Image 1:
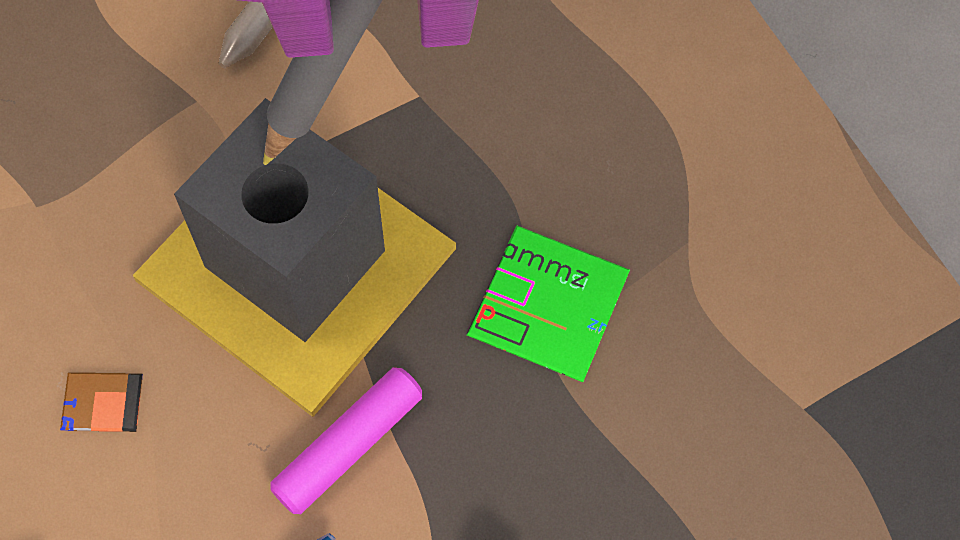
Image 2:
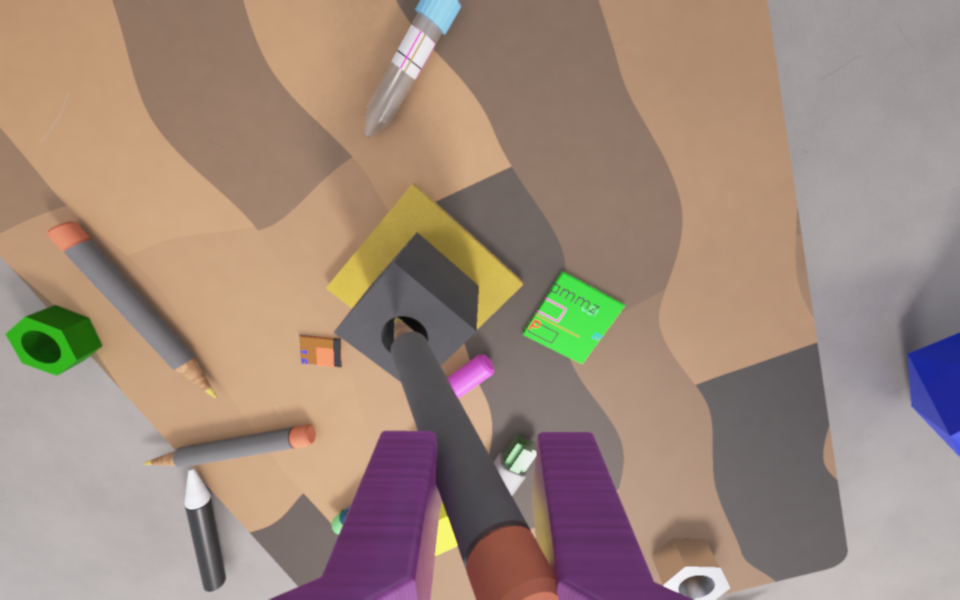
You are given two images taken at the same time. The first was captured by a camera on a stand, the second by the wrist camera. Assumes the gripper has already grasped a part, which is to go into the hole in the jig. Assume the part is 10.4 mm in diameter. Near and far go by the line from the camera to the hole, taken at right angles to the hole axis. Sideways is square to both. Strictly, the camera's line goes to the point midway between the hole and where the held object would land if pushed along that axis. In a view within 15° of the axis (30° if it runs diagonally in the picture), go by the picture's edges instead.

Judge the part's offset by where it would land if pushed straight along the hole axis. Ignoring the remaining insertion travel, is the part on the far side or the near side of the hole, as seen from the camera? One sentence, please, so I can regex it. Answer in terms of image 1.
It is on the far side.
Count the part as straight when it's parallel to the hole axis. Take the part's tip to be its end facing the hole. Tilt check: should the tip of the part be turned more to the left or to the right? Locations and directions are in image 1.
right
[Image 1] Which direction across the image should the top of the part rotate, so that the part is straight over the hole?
Left
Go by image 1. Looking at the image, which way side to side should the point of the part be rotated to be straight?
Right
